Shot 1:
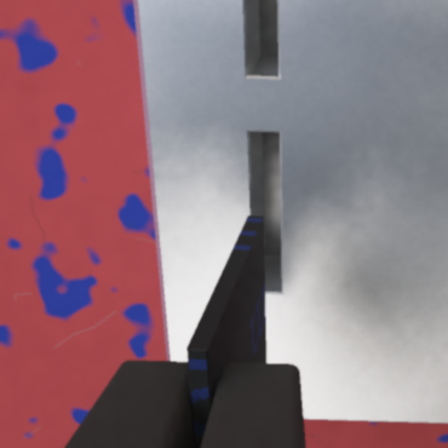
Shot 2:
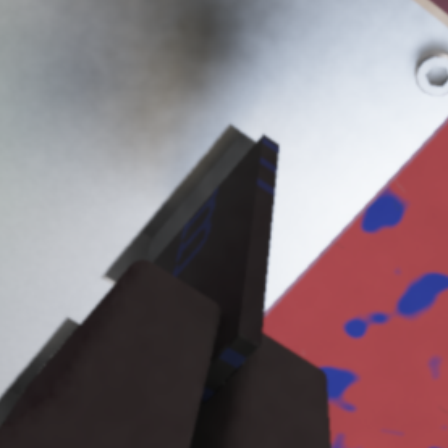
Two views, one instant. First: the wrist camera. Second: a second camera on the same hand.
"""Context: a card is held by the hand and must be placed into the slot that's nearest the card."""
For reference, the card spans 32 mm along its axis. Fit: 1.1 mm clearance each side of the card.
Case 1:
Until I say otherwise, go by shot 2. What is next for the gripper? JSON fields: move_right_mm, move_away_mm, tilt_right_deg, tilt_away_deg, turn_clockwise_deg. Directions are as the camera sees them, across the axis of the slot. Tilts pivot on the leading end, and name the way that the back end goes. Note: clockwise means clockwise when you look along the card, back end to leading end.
{"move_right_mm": -2.6, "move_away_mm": 6.9, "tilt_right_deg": -2, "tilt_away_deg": -1, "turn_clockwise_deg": 0}
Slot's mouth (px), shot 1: (266, 216)
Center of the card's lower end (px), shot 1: (258, 292)
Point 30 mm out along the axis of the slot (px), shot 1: (231, 324)
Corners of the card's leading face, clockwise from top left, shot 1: (248, 214), (263, 215), (267, 363), (253, 363)
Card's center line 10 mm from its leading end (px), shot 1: (244, 331)
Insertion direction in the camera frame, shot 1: [-0.01, -0.42, 0.91]
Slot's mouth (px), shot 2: (179, 214)
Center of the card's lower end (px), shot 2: (204, 216)
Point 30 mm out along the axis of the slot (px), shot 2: (127, 384)
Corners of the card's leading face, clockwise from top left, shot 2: (263, 132), (280, 143), (149, 293), (132, 284)
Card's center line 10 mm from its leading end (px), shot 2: (192, 271)
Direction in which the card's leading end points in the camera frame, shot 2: [-0.06, -0.46, 0.89]
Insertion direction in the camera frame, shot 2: [-0.04, -0.44, 0.90]
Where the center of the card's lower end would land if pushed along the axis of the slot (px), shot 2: (216, 171)
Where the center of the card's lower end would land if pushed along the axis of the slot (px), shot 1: (267, 260)
